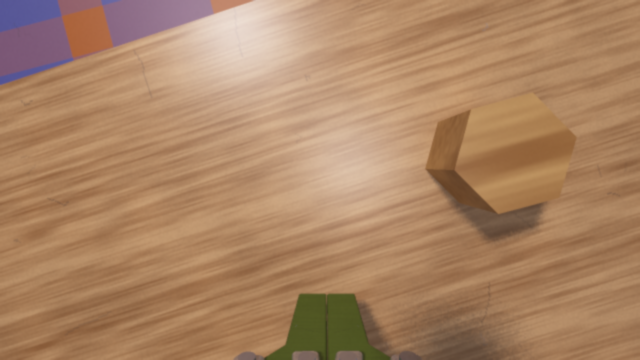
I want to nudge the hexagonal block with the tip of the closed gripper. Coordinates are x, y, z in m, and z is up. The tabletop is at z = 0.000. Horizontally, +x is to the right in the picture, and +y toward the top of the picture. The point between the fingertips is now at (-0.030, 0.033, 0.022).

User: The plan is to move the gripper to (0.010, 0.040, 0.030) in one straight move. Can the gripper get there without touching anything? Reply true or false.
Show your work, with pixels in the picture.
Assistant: Path of the gripper's tip: (327, 318) to (445, 307)
Height above the table: 0.022 m to 0.030 m
Nothing is in the way.
Answer: true
